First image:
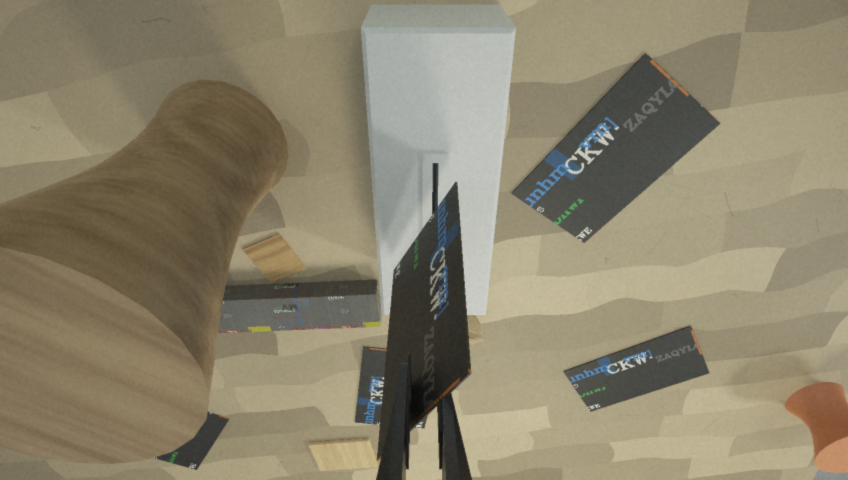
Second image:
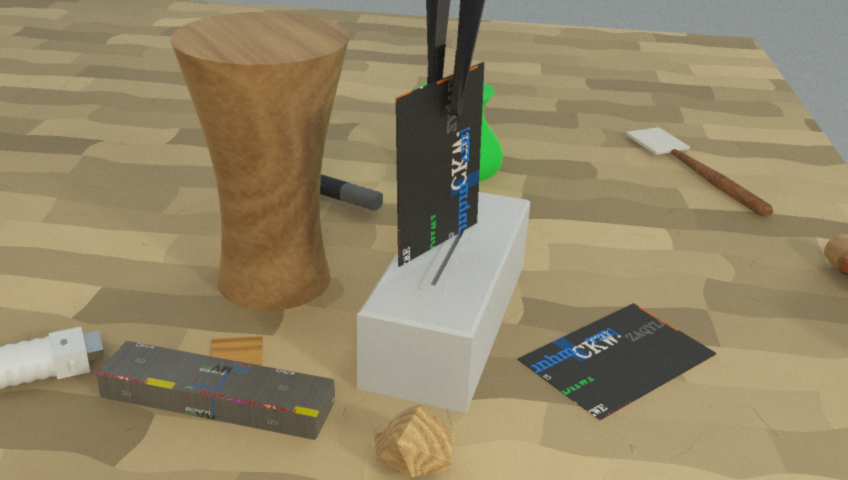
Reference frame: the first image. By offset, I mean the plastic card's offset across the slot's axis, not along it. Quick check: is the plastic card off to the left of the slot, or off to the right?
It's off to the left.
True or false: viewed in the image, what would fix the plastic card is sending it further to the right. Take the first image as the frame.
True
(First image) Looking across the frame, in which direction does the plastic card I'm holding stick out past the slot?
To the left.
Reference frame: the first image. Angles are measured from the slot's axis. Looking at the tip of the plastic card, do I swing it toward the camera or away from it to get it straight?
Away
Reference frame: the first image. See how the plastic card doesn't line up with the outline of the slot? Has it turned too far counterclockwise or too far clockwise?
clockwise
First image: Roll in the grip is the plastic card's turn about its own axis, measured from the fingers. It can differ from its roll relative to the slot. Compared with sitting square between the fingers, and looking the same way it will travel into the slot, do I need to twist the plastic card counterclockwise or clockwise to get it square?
counterclockwise
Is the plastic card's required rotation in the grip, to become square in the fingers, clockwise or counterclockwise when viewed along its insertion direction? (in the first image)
Counterclockwise
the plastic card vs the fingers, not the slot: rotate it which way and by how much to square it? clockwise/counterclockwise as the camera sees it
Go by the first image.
counterclockwise, 29°
